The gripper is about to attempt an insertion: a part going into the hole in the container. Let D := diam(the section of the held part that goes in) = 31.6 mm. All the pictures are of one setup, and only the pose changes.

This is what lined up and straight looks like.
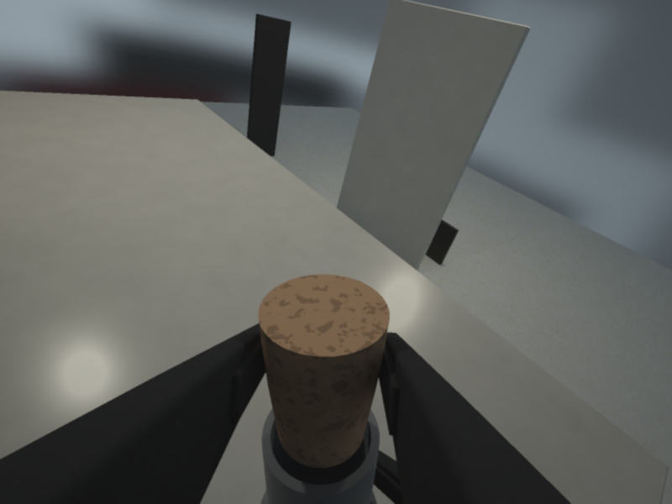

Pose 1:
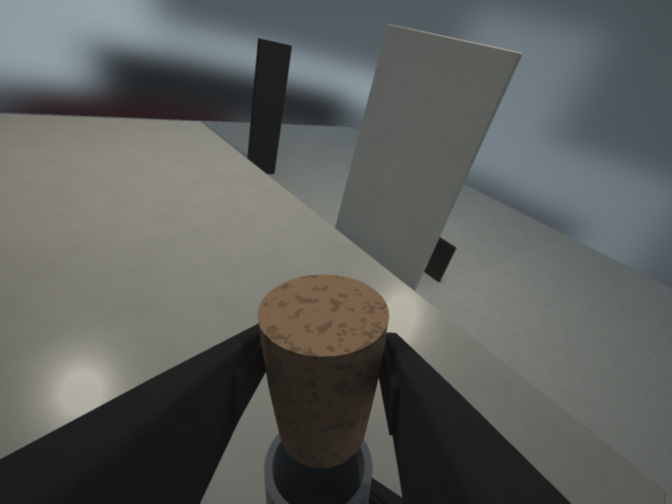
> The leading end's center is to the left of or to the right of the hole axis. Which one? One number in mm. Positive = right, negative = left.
+1
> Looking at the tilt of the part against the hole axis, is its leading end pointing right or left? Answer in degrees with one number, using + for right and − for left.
+0.8
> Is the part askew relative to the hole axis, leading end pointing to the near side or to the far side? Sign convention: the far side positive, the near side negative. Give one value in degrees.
+2.5
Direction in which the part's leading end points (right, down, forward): [-0.03, 0.89, 0.46]
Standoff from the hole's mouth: 22 mm

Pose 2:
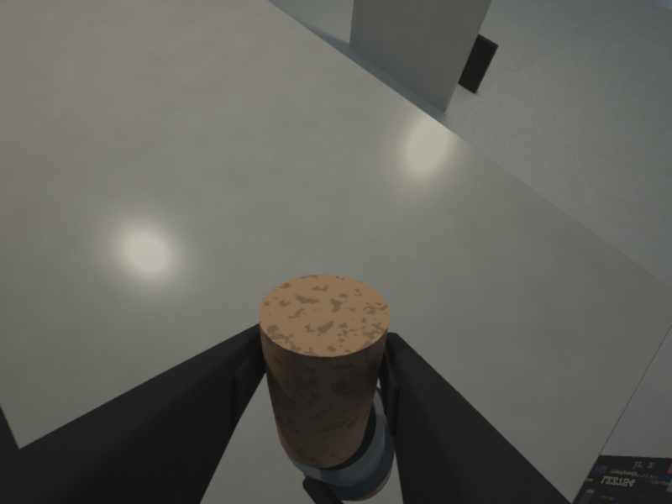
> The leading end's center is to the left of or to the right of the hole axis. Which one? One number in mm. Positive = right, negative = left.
-1
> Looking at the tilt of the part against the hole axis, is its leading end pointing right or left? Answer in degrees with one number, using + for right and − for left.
-8.1
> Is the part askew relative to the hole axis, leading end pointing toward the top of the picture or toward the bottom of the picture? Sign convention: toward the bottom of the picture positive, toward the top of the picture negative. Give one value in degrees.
+25.7
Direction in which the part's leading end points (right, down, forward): [-0.04, 0.89, 0.46]
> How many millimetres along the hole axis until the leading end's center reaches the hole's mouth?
Can't tell exactly from nearly end-on: roughly 9 to 23 mm. A look from the side would settle it.

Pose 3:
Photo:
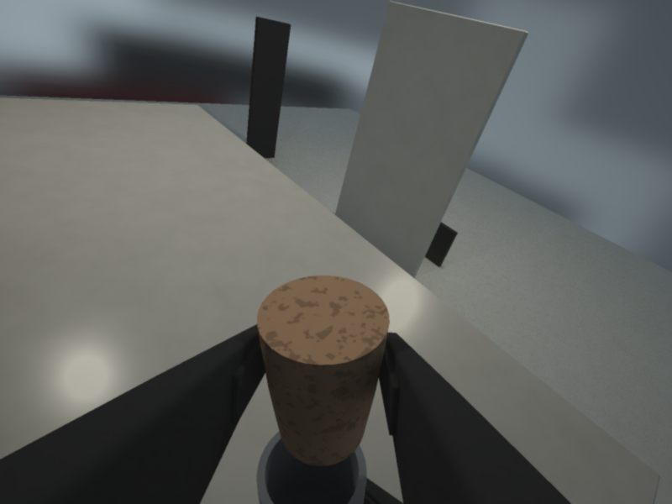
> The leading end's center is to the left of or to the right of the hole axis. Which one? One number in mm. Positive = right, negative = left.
+3
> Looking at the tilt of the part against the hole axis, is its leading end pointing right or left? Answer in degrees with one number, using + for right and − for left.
+0.5
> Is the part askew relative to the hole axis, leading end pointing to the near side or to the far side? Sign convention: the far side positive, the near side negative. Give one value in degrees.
+2.8
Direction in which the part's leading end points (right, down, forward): [-0.03, 0.86, 0.50]
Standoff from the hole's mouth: 22 mm

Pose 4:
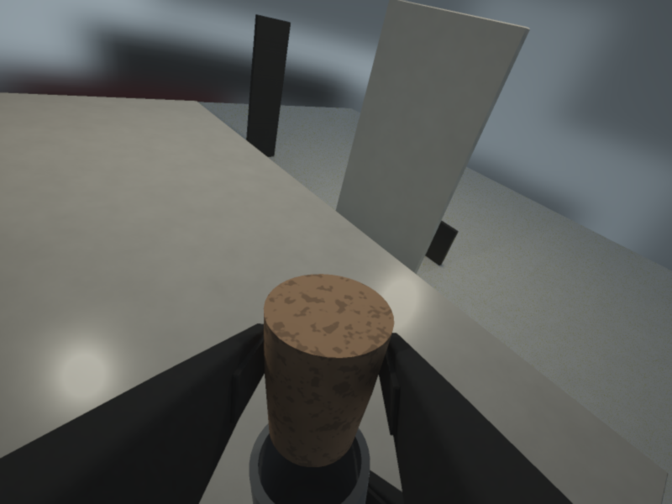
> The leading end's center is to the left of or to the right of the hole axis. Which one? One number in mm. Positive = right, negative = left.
+1
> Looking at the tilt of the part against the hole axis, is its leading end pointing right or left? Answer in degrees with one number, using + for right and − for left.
-5.3
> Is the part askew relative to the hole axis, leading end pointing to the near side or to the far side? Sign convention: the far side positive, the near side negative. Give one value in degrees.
+0.4
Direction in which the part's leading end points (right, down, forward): [-0.13, 0.88, 0.46]
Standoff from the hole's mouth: 9 mm

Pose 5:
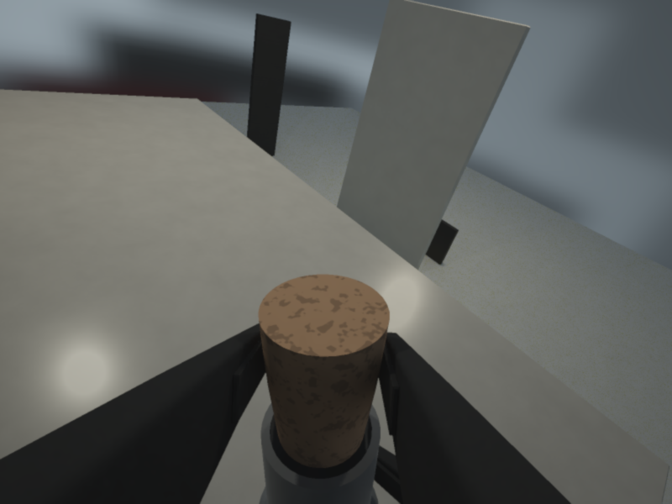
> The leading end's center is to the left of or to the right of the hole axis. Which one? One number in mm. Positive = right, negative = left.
0
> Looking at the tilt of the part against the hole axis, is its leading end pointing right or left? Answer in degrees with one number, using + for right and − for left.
0.0
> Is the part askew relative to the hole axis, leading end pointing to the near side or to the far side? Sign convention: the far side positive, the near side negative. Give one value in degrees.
0.0
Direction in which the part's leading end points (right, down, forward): [-0.04, 0.89, 0.46]
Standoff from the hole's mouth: 1 mm

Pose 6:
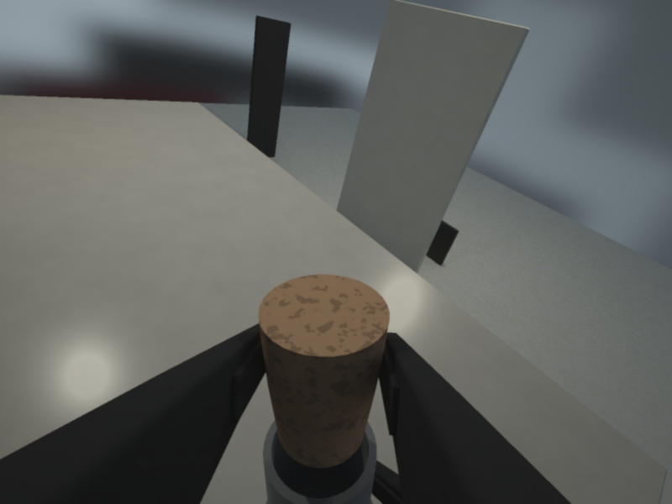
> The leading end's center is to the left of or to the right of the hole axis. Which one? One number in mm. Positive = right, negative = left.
0
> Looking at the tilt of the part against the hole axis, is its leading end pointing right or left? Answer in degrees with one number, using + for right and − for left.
-0.2
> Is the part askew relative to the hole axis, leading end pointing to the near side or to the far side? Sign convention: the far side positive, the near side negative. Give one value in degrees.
0.0
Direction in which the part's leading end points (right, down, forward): [-0.04, 0.89, 0.46]
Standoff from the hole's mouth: 11 mm

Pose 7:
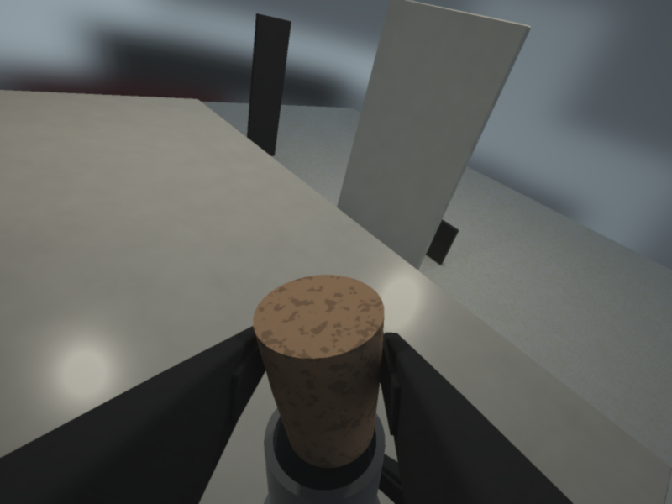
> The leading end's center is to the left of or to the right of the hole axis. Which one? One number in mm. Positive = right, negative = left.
+2
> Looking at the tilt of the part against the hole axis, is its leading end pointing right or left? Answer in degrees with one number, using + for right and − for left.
+5.6
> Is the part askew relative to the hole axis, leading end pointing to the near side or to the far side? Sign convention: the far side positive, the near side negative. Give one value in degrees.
+0.5
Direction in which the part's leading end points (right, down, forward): [0.06, 0.88, 0.47]
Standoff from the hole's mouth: 2 mm
